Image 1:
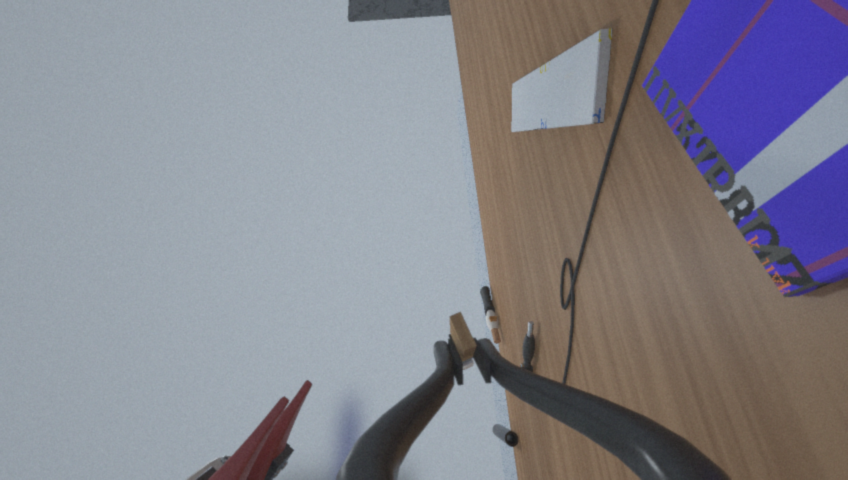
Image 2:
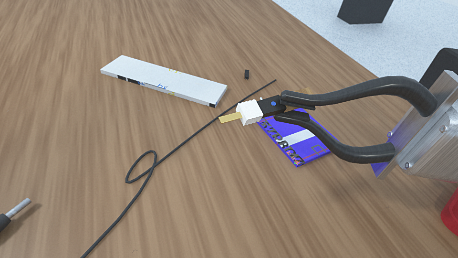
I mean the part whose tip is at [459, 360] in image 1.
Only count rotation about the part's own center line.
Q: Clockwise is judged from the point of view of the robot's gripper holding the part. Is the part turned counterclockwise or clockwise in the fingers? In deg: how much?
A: Counterclockwise, 18°
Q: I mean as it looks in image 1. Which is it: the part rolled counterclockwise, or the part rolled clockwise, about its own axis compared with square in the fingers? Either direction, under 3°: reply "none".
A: Counterclockwise
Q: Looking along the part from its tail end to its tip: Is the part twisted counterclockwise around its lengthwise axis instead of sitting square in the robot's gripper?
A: Yes
